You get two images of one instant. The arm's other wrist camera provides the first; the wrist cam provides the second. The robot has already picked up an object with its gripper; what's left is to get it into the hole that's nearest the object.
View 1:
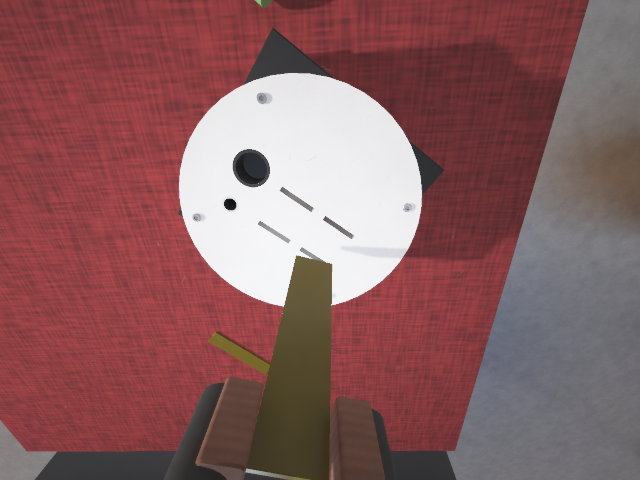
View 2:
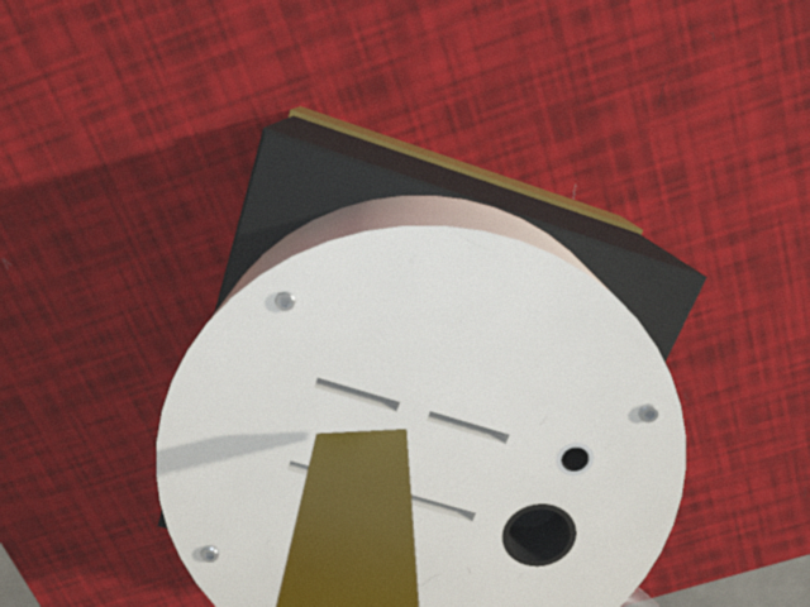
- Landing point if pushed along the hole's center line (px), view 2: (364, 410)
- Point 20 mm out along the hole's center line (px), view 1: (313, 276)
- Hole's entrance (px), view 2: (357, 394)
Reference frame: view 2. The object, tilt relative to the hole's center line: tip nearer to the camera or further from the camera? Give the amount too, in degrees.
Further, 4.4 degrees
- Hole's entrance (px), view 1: (315, 257)
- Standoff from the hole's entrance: 12 mm
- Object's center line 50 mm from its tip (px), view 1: (304, 334)
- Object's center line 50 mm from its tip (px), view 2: (350, 577)
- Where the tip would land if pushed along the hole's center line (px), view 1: (314, 251)
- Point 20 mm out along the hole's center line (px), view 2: (352, 437)
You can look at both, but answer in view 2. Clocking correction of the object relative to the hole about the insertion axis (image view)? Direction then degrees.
CW 21.0 deg
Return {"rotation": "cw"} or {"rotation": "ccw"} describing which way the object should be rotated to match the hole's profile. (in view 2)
{"rotation": "cw"}
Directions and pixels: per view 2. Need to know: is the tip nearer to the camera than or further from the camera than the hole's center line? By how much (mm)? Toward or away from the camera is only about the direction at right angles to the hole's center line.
Further, 4 mm
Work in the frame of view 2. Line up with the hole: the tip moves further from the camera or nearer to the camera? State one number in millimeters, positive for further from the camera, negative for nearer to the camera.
-4
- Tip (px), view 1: (313, 261)
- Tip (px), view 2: (361, 435)
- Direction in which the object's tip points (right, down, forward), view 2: [-0.02, -0.24, 0.97]
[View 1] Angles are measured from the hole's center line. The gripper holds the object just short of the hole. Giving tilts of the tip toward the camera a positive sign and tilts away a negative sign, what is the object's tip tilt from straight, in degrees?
+4.2°
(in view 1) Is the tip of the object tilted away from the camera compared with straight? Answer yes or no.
no
